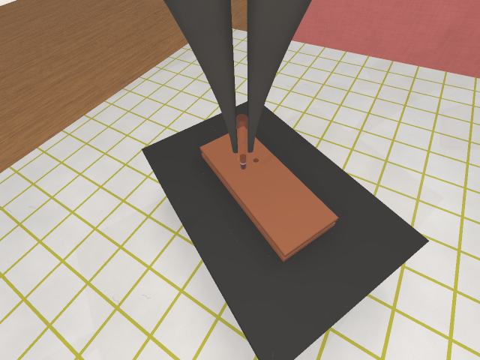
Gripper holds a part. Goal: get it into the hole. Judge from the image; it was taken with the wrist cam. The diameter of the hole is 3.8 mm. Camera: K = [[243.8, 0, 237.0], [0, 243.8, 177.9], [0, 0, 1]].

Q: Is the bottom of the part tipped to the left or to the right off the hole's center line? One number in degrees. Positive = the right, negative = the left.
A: -1

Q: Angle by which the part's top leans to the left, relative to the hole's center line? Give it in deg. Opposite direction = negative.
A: -1

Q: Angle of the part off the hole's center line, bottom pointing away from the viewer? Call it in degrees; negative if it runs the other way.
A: 0

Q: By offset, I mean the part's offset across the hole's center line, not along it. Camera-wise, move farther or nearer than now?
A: Farther

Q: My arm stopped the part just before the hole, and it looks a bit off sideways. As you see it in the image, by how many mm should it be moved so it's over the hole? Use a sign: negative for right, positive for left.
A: -8 mm

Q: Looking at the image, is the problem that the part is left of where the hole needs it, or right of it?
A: It's left of it.

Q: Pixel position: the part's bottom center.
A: (243, 167)

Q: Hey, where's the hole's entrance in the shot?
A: (255, 160)

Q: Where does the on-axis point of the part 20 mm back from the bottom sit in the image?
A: (242, 143)

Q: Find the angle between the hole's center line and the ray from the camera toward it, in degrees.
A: 41°

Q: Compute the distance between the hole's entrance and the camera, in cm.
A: 16.7 cm

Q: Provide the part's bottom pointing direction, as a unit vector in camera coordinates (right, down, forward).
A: [0.04, 0.60, 0.80]

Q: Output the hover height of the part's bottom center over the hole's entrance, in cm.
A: 1.1 cm

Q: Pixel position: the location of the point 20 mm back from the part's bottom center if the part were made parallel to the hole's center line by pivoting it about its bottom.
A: (241, 143)

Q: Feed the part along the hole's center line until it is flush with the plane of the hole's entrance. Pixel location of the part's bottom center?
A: (244, 178)
